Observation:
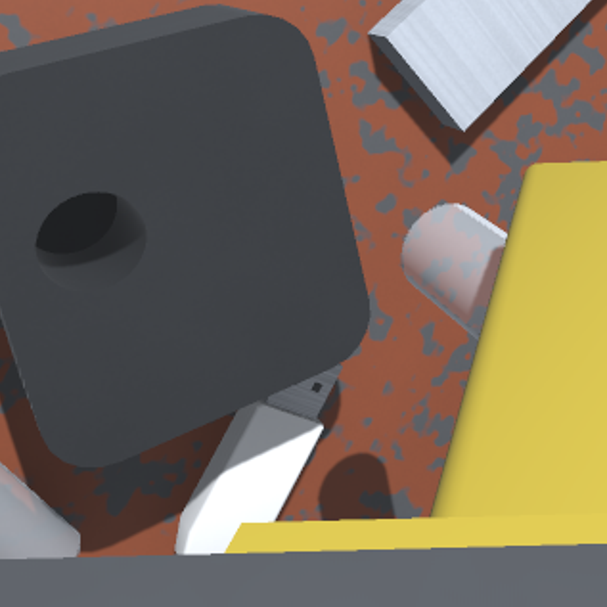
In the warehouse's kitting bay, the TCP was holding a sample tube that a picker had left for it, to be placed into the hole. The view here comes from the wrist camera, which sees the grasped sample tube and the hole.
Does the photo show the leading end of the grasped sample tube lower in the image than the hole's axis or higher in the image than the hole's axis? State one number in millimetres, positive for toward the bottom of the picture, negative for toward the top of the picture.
-1.5
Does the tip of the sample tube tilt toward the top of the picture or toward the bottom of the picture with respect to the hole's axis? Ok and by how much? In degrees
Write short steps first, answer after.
Tip at [440, 245]
10 mm back along its center line: [473, 270]
If it were straight, that would be at [471, 262]
The difference has a component of 7.8 px toward the bottom of the picture
At about 6.59 px/mm, that's 7.8 / 6.59 = 1.2 mm
Its tail end leans asin(1.2 / 10) = 7° that way, so its tip points toward the top of the picture
Answer: Up, 7°
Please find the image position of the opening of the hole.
[92, 241]
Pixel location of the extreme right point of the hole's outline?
[146, 233]
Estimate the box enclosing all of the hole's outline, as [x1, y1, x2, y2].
[36, 192, 146, 291]
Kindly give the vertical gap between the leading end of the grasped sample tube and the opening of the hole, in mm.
37.7 mm
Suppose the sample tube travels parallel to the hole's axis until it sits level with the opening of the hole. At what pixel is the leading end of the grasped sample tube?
[346, 194]
